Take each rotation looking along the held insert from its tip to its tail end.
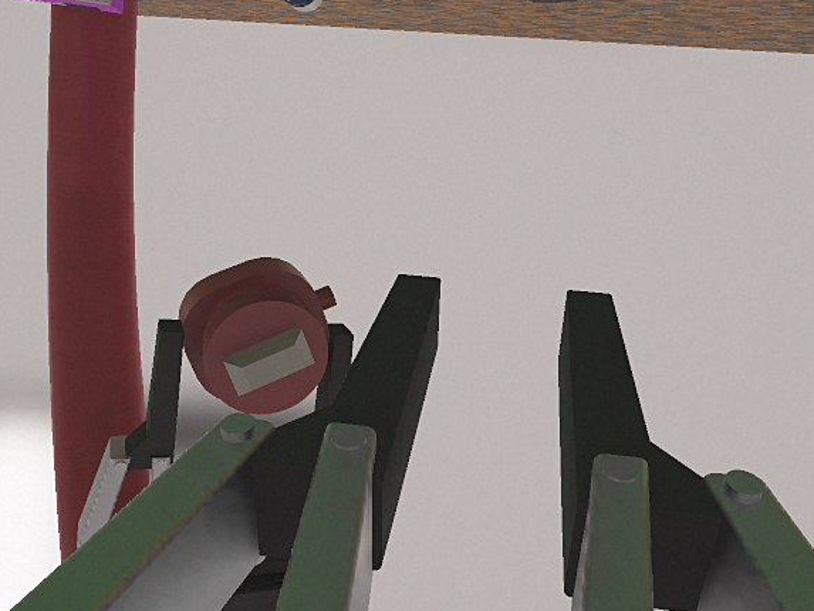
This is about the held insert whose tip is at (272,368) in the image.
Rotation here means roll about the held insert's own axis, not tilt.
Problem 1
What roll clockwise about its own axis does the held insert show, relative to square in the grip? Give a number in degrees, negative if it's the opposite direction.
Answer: -26
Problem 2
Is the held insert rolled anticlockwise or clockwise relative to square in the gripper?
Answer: Anticlockwise
